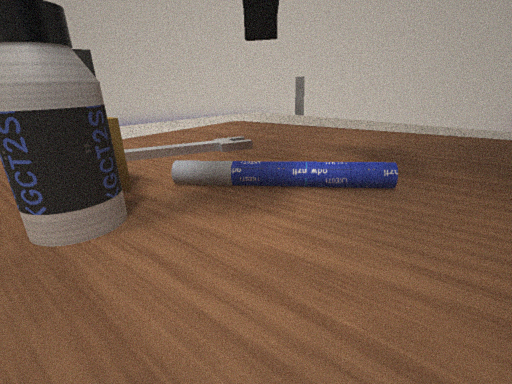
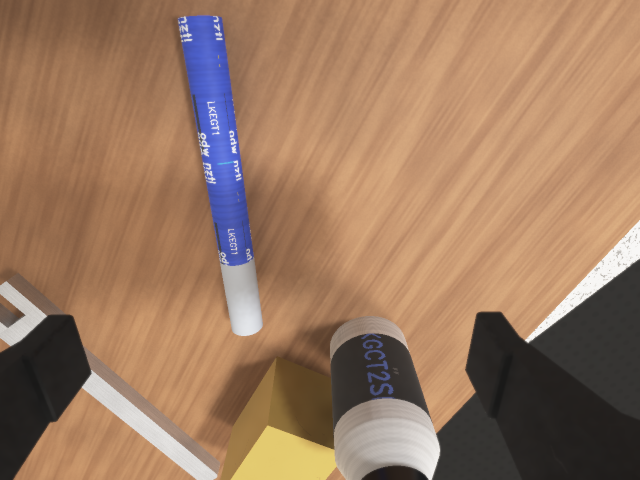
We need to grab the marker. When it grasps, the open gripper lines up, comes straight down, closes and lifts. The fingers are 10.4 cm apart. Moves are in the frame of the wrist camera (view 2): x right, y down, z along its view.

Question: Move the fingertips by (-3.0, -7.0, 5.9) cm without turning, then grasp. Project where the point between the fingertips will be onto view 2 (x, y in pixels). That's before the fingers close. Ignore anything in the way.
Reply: (222, 140)

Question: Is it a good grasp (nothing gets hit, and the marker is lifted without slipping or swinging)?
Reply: Yes.

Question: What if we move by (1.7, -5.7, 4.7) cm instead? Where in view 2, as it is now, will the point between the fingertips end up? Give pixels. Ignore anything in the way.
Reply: (334, 165)

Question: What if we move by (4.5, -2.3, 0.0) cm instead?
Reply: (445, 258)

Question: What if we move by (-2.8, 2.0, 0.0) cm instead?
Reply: (174, 416)

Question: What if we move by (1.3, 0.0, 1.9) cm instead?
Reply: (323, 327)
